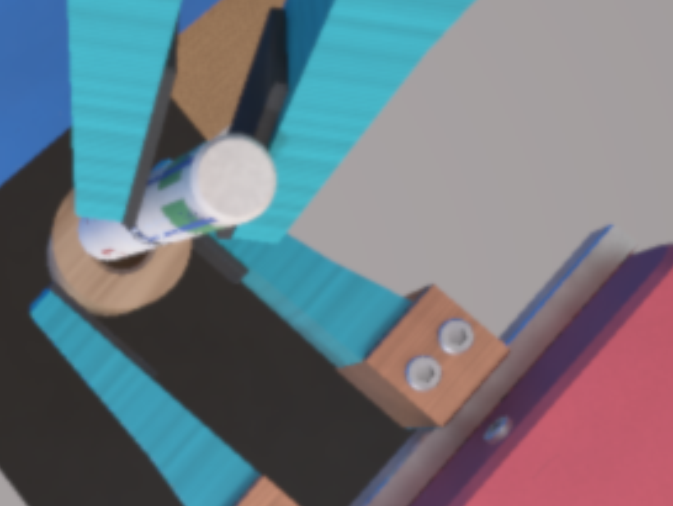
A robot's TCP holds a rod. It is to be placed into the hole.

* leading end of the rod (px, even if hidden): (106, 230)
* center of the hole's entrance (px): (122, 238)
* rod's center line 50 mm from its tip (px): (208, 188)
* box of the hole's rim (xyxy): [91, 208, 152, 269]
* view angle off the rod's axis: 13 deg
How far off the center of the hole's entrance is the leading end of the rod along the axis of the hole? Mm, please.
Unclear from nearly end-on: about 5 to 24 mm. A side view would settle it.
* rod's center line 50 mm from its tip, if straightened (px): (143, 176)
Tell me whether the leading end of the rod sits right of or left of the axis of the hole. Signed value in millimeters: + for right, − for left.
-3.5
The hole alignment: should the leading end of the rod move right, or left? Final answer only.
right
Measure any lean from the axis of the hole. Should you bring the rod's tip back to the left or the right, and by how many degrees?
The right, 8°
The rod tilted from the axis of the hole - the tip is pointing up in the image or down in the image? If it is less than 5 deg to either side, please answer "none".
none
